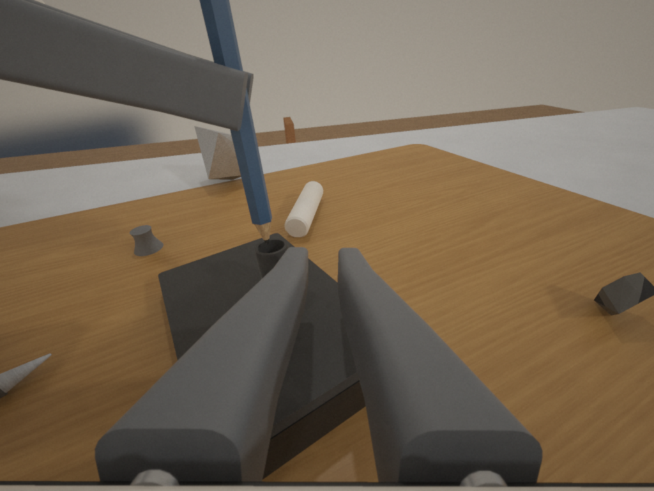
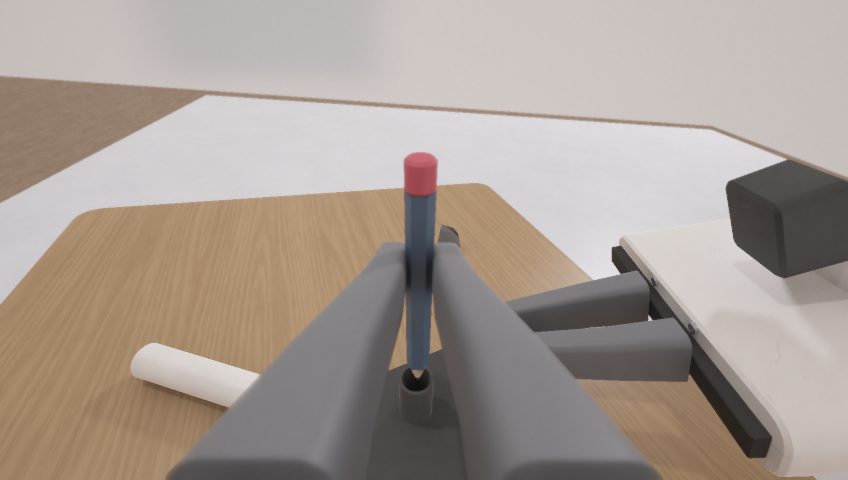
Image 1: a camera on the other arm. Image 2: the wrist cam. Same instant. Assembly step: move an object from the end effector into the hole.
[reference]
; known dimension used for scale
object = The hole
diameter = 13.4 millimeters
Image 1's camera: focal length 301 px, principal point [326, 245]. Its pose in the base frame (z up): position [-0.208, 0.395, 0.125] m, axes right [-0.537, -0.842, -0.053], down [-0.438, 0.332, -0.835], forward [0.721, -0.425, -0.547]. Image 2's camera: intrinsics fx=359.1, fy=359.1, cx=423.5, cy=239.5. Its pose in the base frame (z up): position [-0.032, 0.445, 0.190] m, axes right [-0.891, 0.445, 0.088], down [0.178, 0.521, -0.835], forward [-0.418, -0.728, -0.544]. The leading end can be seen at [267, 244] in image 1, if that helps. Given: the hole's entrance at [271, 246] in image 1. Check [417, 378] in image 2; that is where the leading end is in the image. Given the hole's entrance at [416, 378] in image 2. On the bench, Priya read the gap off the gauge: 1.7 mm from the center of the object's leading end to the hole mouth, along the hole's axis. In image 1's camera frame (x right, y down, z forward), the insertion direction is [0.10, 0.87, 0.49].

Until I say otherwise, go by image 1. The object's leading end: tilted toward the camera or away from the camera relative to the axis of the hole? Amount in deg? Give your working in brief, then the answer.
If it were straight, the object would be seen about 63° from end-on
It's seen about 63° from end-on
Its rear end leans 63 - 63 = 0°
Final answer: 0°

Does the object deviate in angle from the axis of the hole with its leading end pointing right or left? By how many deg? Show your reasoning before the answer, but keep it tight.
Leading end at [267, 244]
50 mm back along its center line: [244, 136]
If it were straight, that would be at [243, 136]
The difference has a component of 0.4 px right
At about 2.52 px/mm, that's 0.4 / 2.52 = 0.2 mm
Its rear end leans asin(0.2 / 50) = 0° that way
Final answer: 0°

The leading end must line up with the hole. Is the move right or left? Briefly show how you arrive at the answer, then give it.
Leading end at [267, 244], hole at [271, 246]
Gap along the axis ≈ 1.7 mm
Pushed straight in, it lands at [268, 247]
Its miss has a component of 3.0 px left
Scale that way ≈ 2.07 px/mm
Offset = 3.0 / 2.07 = 1.4 mm
Final answer: Right
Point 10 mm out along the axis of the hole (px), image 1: [267, 227]
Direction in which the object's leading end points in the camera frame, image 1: [0.09, 0.87, 0.49]
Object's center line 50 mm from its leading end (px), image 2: [418, 299]
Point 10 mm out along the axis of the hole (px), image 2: [416, 365]
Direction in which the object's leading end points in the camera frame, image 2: [-0.02, 0.82, 0.57]
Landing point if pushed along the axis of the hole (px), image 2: [417, 381]
